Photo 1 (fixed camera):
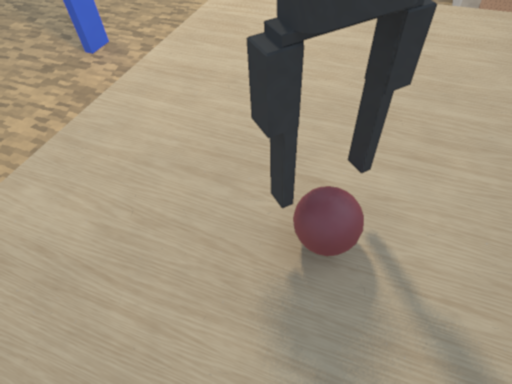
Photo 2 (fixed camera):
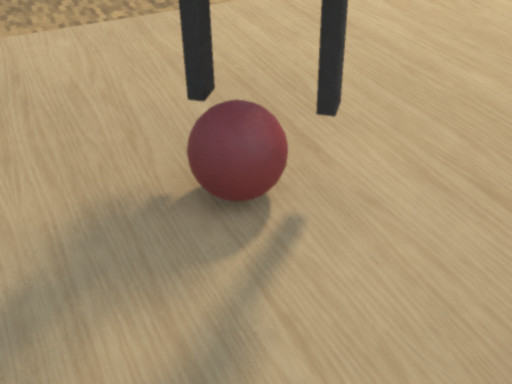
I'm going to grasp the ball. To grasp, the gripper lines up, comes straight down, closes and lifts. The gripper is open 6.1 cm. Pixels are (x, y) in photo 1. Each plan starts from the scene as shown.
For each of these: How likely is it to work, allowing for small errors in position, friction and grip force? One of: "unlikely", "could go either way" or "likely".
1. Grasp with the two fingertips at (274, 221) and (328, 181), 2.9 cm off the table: could go either way
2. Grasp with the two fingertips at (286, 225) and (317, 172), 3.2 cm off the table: unlikely
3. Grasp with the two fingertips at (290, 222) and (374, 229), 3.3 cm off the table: likely
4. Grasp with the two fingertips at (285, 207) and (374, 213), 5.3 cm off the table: unlikely
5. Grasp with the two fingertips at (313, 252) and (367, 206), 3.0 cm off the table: likely
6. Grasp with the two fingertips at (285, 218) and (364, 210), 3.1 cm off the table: likely
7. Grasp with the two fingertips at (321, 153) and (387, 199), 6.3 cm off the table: unlikely
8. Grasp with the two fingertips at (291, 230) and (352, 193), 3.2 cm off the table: likely
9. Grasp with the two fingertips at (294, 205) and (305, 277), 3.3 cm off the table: unlikely
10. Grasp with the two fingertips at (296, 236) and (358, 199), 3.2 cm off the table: likely
